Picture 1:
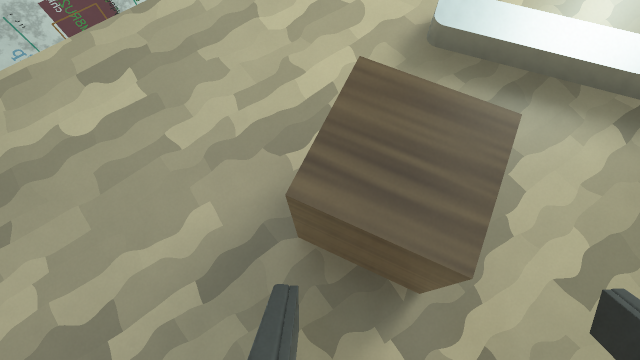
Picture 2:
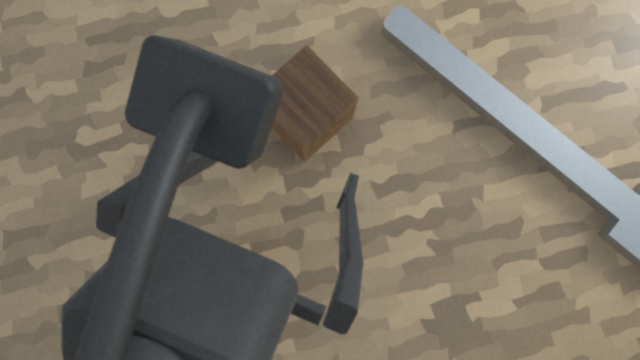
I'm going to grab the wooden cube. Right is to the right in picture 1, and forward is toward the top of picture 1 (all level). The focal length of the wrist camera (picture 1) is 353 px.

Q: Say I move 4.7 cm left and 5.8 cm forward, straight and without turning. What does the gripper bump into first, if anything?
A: The wooden cube
